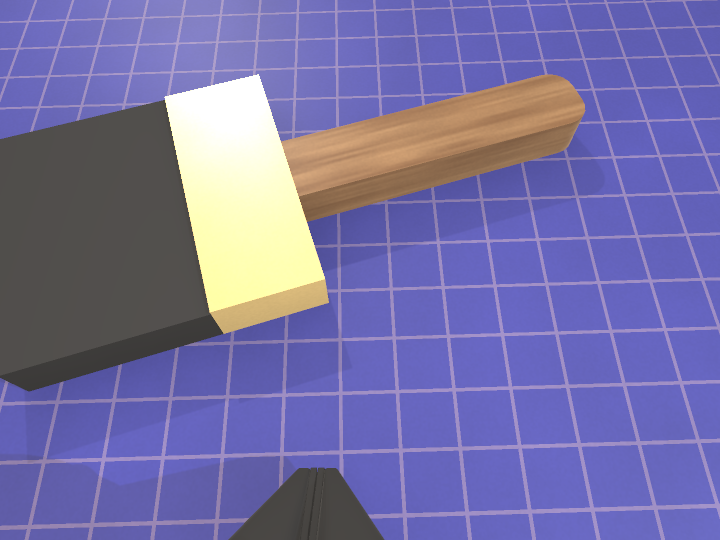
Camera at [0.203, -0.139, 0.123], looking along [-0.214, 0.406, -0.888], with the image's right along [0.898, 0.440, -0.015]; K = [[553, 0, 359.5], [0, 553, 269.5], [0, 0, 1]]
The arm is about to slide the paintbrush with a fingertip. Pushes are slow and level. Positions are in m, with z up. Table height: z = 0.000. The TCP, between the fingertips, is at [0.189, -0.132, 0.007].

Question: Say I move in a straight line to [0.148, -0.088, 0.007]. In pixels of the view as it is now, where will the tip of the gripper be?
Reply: [255, 234]

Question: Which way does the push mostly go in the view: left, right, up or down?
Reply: up

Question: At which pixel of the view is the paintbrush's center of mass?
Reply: [245, 194]

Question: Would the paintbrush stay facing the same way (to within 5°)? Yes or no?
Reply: Yes
